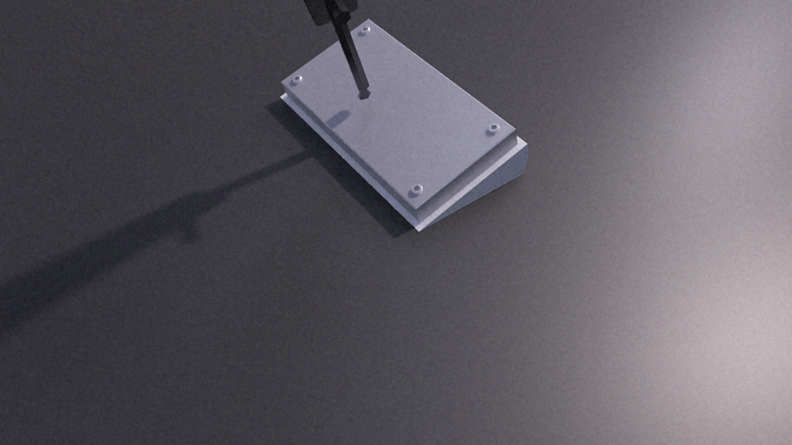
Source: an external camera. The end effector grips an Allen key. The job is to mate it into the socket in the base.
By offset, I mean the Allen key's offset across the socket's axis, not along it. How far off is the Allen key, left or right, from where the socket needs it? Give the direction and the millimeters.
1 mm right

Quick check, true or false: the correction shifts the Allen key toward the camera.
False

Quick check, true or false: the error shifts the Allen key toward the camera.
True

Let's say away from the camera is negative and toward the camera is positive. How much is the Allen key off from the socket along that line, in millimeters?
+2 mm

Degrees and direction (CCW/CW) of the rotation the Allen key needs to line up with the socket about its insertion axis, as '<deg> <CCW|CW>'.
15 CCW

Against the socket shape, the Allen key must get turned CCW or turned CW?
CCW
